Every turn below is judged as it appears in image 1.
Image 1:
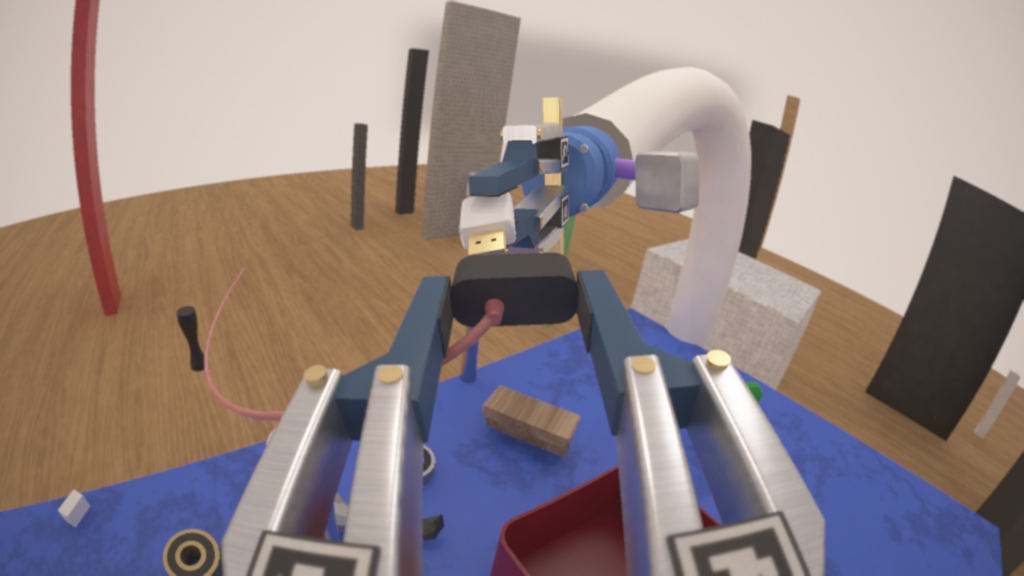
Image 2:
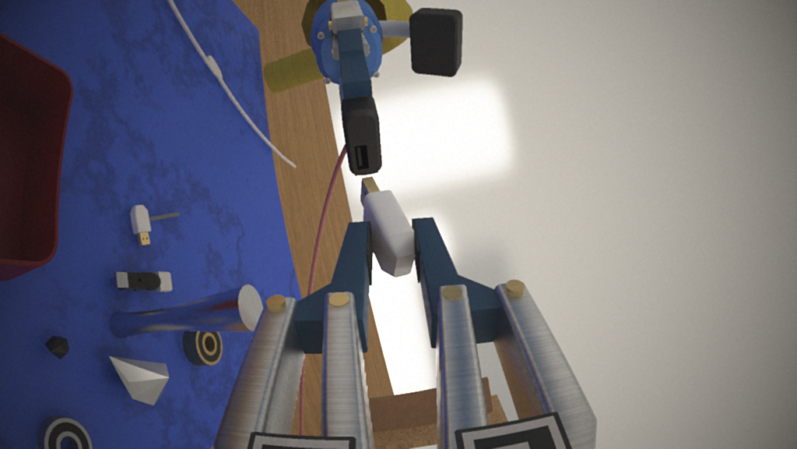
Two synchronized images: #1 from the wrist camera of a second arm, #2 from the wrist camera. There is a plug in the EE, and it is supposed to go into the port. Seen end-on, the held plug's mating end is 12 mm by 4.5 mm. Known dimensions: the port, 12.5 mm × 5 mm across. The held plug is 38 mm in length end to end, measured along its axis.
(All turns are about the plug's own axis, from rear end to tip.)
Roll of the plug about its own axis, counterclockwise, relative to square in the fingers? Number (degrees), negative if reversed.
9

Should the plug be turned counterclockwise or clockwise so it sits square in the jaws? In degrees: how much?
9 degrees clockwise

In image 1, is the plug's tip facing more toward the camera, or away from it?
Toward
